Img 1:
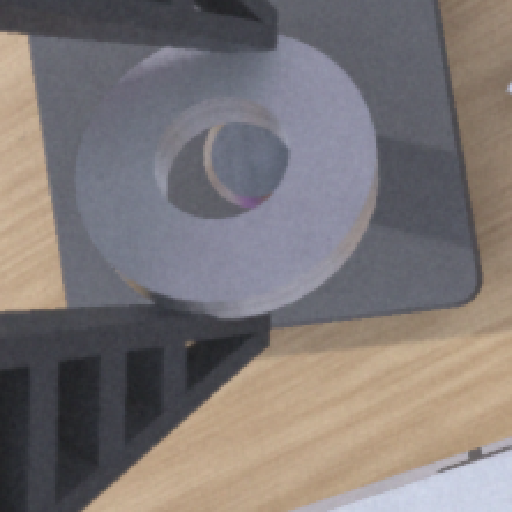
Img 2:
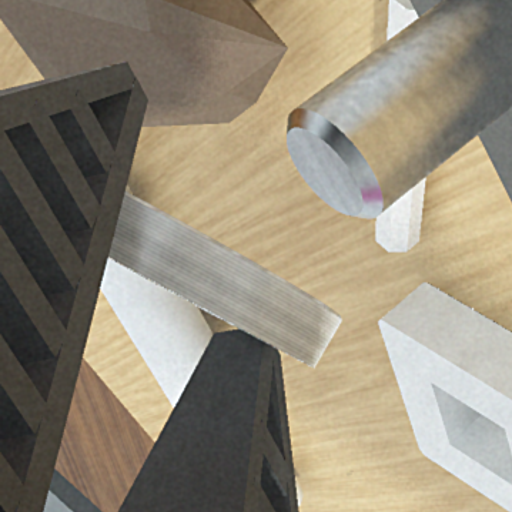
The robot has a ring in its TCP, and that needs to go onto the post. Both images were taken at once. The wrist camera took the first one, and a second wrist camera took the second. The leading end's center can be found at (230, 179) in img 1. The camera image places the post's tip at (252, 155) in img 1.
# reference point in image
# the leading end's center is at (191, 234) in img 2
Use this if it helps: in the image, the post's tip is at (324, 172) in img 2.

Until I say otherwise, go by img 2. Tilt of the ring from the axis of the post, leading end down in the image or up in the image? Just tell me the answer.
up
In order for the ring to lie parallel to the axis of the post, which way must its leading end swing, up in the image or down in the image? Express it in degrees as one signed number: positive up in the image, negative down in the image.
-21.4
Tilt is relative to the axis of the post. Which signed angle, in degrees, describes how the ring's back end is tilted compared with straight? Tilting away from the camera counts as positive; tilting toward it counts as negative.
+15.7°
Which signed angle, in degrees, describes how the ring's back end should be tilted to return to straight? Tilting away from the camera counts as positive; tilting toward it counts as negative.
-15.7°
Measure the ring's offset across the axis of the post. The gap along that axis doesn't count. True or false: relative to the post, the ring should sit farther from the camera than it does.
True
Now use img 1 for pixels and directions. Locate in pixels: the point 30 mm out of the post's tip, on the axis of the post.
(185, 146)
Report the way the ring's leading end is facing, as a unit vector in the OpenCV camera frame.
[0.21, 0.44, 0.87]
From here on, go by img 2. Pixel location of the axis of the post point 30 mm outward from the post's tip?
(76, 364)
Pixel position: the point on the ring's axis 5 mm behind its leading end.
(162, 281)
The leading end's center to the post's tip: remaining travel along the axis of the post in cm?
1.48 cm
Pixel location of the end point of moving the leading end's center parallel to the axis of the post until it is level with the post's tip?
(308, 145)
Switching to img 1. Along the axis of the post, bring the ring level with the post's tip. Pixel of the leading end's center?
(258, 179)
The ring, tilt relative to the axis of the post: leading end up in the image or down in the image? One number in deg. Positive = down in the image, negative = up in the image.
26.3
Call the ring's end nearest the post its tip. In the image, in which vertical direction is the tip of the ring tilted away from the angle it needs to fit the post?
Down
